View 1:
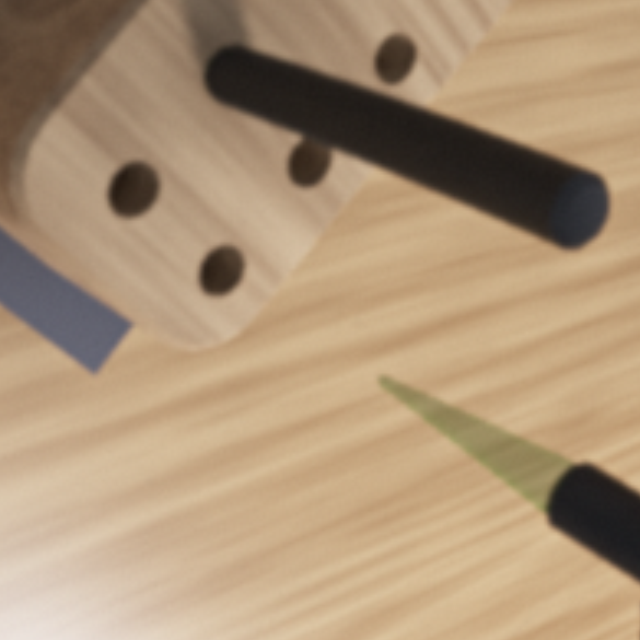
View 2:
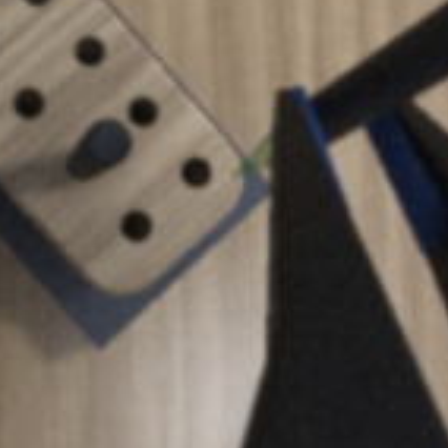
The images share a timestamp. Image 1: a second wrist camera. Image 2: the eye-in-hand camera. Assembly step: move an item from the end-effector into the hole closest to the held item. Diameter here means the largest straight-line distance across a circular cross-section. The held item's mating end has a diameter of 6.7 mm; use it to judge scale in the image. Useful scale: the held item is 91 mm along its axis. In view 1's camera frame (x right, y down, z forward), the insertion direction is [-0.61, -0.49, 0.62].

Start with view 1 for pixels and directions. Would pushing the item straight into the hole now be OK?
Not yet. Swing the item's rear end 14 deg nearer to the camera, pivoting on its leading end. Shift the item 1.6 mm toward the top of the picture and 1.9 mm further from the camera. Then push it straight in.
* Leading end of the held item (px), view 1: [380, 379]
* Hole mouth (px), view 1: [221, 271]
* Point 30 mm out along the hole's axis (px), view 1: [352, 347]
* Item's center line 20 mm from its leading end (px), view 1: [514, 459]
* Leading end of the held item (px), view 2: [234, 174]
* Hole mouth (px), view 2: [196, 172]
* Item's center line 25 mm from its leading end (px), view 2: [286, 142]
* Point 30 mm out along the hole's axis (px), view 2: [224, 165]
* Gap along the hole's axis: 38.6 mm
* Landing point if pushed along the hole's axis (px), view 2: [196, 182]
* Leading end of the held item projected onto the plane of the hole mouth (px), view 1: [206, 275]
